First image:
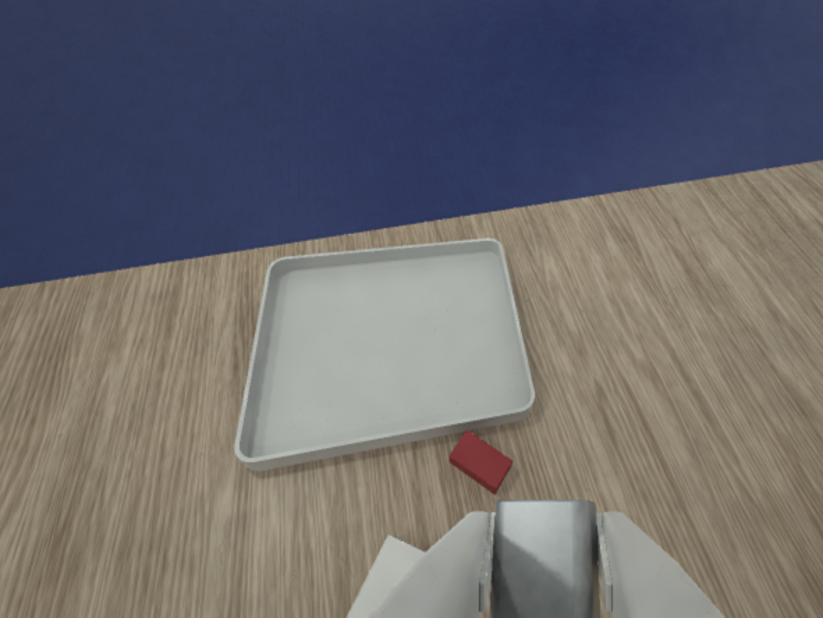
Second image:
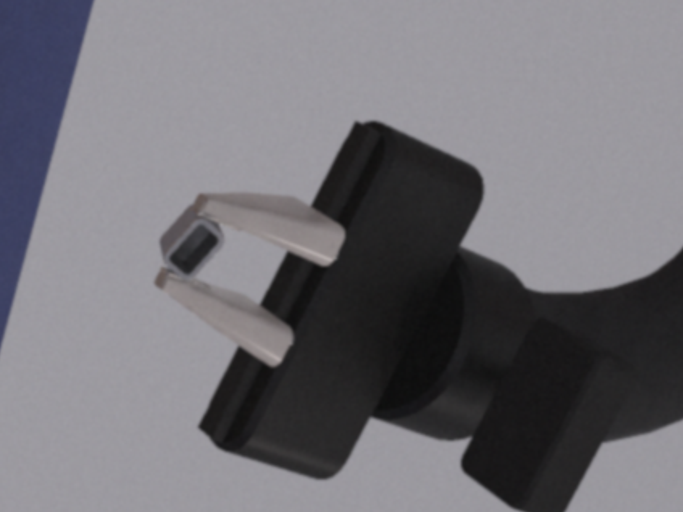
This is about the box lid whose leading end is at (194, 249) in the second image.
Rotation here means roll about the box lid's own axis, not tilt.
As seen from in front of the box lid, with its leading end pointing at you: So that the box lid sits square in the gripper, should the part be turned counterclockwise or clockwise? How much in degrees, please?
15° counterclockwise
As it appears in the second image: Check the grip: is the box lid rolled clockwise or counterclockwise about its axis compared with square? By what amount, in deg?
15° clockwise
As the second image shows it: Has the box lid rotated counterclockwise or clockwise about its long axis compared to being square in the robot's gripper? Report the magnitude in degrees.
15° clockwise
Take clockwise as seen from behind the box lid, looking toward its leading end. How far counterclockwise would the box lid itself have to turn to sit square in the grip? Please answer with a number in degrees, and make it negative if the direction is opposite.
-15
